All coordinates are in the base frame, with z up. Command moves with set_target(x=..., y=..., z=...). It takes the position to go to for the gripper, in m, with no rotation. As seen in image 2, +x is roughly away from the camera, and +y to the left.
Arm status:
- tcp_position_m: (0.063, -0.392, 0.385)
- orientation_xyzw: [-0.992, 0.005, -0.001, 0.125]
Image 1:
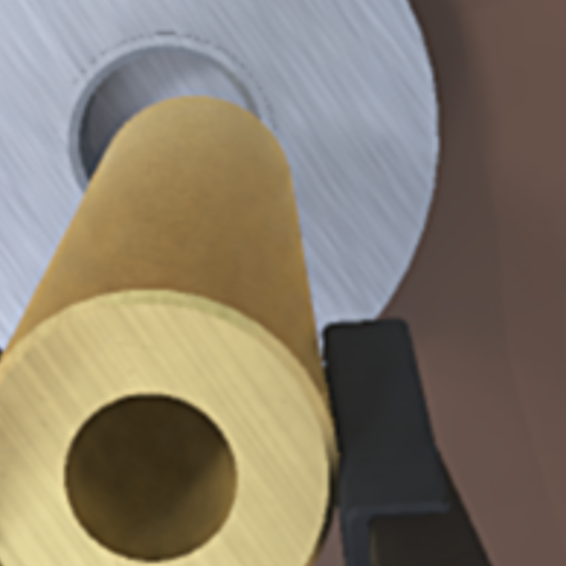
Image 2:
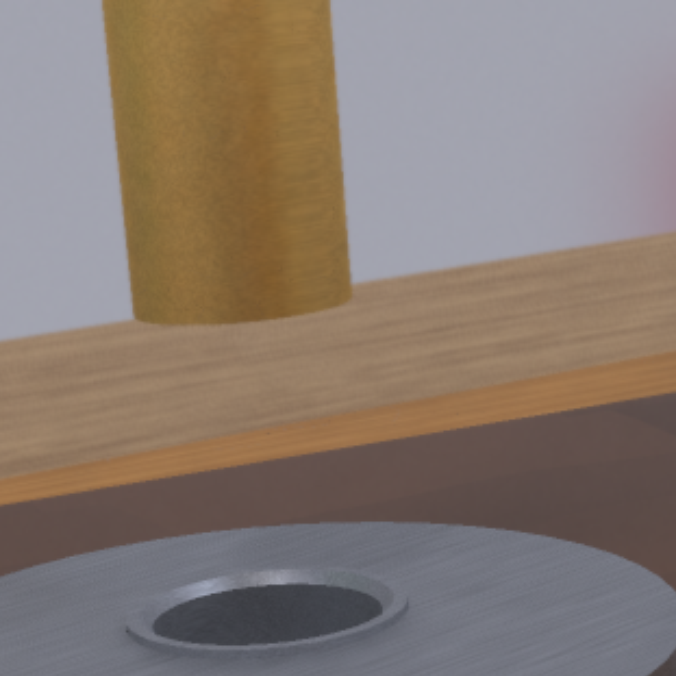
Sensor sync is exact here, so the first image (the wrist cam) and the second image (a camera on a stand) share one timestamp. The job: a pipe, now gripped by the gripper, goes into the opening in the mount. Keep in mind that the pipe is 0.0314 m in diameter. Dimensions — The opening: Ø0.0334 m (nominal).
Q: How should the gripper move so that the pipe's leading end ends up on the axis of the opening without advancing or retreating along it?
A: set_target(x=0.056, y=-0.391, z=0.385)

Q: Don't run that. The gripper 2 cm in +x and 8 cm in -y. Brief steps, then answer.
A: Now at (0.063, -0.392, 0.385)
Move by (0.020, -0.080, 0.000)
x: 0.063 + 0.020 = 0.083
y: -0.392 - 0.080 = -0.472
z: 0.385 + 0.000 = 0.385
Answer: set_target(x=0.083, y=-0.472, z=0.385)
